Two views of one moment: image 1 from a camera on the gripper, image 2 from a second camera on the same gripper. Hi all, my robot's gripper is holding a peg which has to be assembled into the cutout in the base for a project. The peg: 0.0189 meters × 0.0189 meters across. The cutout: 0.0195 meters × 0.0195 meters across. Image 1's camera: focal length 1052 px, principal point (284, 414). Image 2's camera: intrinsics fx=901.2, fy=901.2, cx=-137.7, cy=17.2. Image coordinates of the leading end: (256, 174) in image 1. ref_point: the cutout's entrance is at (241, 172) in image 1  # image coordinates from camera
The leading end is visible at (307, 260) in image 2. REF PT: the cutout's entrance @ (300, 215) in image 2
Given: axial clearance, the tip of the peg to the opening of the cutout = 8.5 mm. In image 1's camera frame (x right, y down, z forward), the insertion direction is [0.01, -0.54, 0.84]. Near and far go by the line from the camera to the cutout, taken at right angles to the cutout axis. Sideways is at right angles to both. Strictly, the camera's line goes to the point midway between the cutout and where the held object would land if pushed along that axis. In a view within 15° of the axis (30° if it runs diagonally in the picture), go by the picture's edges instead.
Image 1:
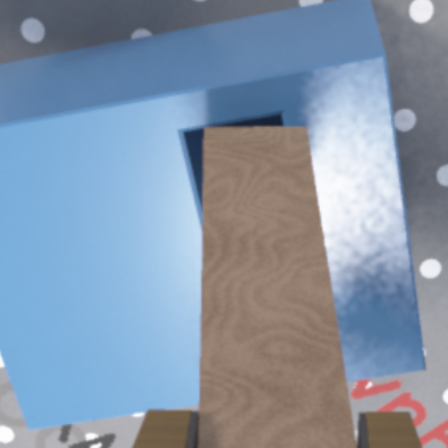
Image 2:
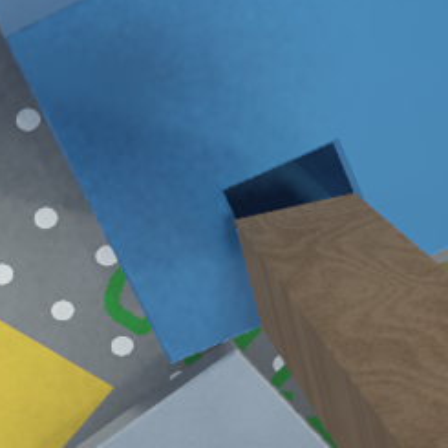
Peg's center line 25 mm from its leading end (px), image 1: (260, 242)
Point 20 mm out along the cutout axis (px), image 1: (237, 210)
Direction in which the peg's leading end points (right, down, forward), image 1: [-0.05, -0.64, 0.77]
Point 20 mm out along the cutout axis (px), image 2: (360, 280)
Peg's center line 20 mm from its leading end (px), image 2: (359, 321)
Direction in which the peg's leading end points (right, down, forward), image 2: [0.12, -0.16, 0.98]
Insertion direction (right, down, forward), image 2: [0.02, -0.27, 0.96]
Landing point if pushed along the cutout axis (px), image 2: (284, 234)
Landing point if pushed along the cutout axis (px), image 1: (257, 159)
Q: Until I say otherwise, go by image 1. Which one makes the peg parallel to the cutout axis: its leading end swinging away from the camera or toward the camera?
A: Away
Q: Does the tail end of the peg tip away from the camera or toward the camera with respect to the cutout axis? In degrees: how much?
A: Away, 7 degrees
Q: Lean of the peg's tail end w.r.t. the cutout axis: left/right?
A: Right
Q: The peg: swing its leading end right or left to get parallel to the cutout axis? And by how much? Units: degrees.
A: Right, 4 degrees
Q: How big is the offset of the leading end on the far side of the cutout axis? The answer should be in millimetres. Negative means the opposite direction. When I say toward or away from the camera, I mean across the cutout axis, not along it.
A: -3.1
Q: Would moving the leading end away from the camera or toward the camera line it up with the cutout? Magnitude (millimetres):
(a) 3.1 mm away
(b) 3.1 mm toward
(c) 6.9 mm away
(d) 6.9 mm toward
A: a
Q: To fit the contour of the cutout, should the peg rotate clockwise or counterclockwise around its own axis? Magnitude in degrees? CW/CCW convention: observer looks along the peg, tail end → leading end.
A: Counterclockwise, 11 degrees
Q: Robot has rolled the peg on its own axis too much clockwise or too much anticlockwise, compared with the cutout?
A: clockwise
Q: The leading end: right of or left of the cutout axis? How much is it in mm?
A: Right, 2.7 mm
